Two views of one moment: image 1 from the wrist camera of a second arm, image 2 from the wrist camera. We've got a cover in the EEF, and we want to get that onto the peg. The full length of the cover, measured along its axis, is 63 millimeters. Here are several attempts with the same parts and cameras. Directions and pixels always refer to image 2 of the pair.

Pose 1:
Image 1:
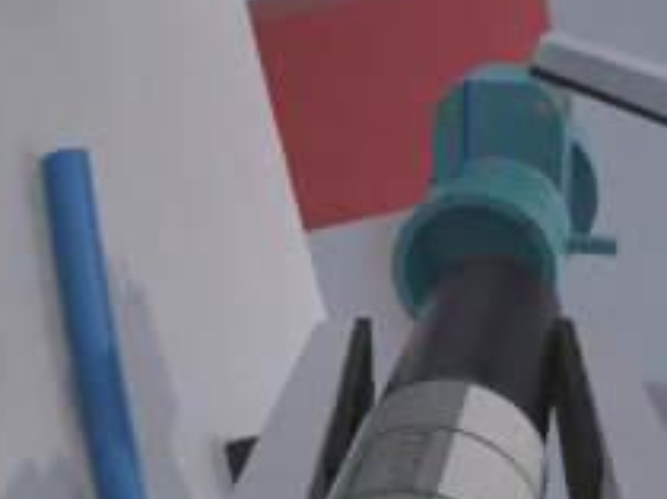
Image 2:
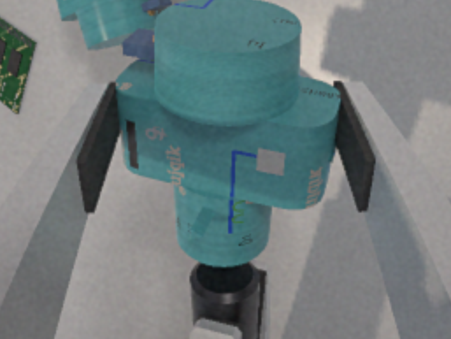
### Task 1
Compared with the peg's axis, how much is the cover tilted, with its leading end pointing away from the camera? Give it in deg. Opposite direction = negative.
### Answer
2
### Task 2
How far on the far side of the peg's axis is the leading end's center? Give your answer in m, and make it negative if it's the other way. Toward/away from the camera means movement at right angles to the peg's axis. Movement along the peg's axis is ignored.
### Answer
0.005

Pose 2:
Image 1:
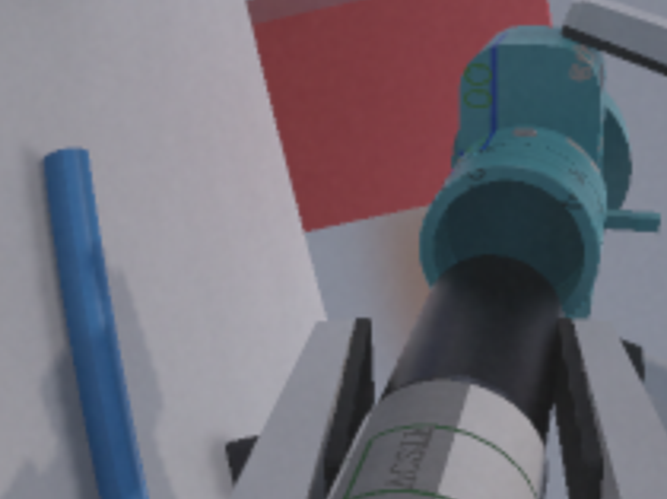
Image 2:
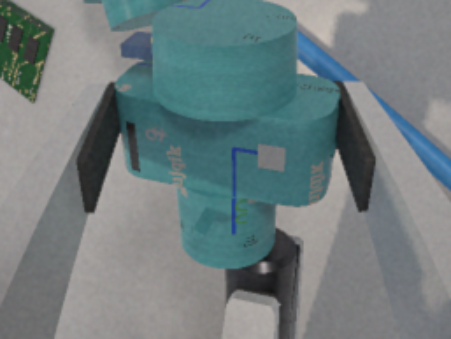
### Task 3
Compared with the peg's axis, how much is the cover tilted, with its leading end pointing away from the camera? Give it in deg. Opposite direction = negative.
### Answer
1
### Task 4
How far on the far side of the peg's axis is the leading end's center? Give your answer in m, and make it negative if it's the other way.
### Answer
0.001

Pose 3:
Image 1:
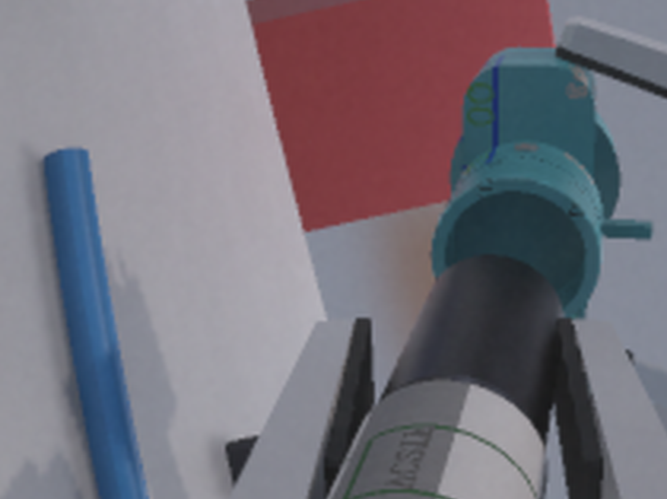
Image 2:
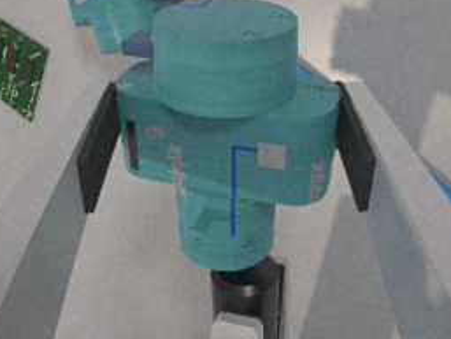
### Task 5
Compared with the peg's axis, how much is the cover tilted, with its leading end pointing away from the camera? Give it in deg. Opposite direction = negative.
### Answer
-1
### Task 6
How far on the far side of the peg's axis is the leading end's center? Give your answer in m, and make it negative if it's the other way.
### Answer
0.000
